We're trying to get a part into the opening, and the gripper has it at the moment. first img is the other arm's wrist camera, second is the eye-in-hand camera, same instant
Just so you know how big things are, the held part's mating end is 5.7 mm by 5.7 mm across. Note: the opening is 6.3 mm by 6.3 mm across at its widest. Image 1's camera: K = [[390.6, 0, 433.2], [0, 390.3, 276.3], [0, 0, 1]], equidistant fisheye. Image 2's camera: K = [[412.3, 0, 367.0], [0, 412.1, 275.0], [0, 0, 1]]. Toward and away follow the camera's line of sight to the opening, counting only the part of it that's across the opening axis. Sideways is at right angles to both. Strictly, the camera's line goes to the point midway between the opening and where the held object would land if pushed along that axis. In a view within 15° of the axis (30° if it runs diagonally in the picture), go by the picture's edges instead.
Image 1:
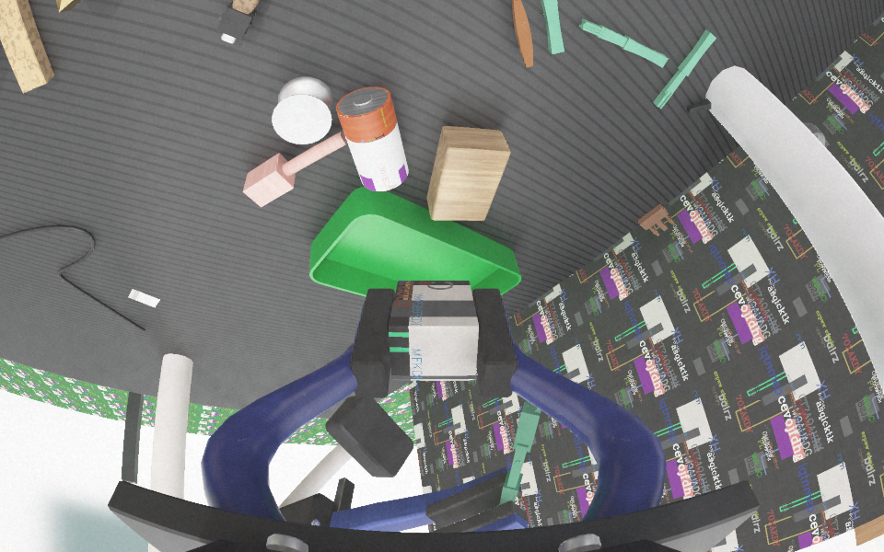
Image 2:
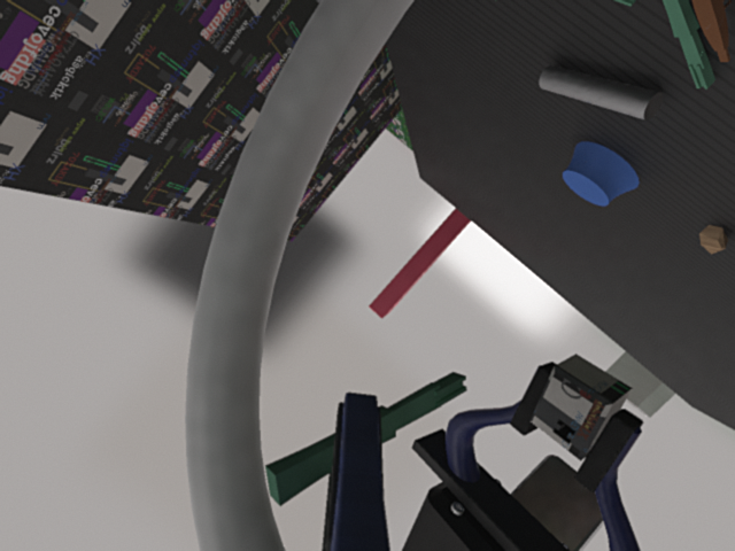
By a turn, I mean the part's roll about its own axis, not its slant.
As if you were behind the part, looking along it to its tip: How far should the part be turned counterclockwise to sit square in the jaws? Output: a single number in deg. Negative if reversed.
-22
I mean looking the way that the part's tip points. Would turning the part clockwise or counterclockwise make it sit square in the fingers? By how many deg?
22° clockwise
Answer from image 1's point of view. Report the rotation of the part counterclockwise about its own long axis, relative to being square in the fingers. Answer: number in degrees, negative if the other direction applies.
-22
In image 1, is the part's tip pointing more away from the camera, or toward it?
Toward
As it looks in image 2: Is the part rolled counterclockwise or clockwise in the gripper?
Counterclockwise
